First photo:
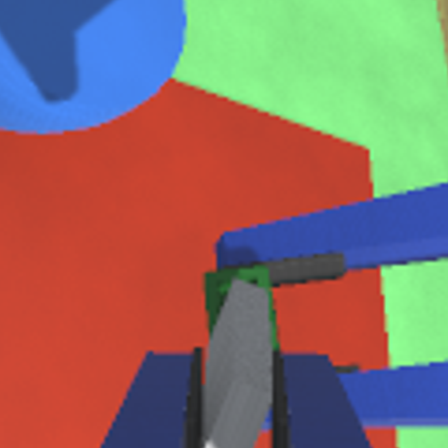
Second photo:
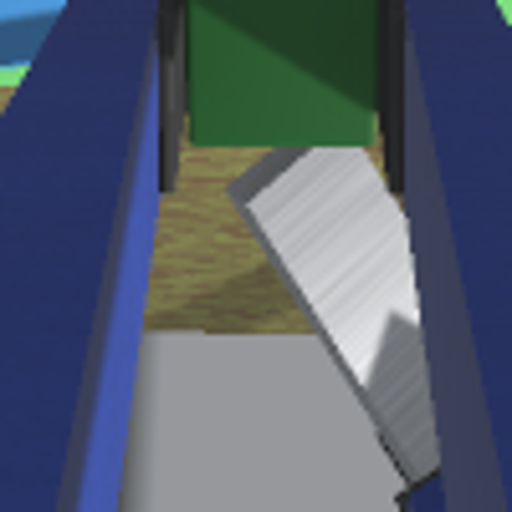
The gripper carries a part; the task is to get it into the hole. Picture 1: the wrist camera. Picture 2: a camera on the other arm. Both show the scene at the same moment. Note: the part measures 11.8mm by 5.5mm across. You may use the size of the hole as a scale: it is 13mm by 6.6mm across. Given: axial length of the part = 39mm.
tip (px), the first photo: [237, 318]
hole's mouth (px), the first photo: [240, 320]
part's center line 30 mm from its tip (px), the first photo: [236, 398]
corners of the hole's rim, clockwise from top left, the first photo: [215, 282], [256, 277], [266, 359], [224, 363]
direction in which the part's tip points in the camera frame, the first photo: [0.02, -0.16, 0.99]
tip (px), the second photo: [284, 154]
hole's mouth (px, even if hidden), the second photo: [281, 120]
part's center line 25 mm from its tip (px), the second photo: [416, 365]
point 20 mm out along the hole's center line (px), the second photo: [281, 317]
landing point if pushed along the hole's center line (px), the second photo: [284, 119]
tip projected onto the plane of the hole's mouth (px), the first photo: [238, 322]
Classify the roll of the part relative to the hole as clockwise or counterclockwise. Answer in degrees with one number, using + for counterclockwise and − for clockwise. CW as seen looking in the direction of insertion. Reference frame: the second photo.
-28
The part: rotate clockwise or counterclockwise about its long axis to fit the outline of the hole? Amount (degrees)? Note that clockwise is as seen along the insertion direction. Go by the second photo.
counterclockwise, 28°
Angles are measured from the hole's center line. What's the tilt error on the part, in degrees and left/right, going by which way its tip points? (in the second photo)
30° left
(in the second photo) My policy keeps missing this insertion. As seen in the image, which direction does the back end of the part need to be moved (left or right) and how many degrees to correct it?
Left, 30 degrees
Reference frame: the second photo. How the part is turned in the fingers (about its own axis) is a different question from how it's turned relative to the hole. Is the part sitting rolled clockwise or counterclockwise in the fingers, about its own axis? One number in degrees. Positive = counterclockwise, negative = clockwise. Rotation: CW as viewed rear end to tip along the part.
-20
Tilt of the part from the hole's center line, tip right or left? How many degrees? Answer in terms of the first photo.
left, 3°
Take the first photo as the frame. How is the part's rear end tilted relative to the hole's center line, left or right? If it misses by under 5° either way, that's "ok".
ok
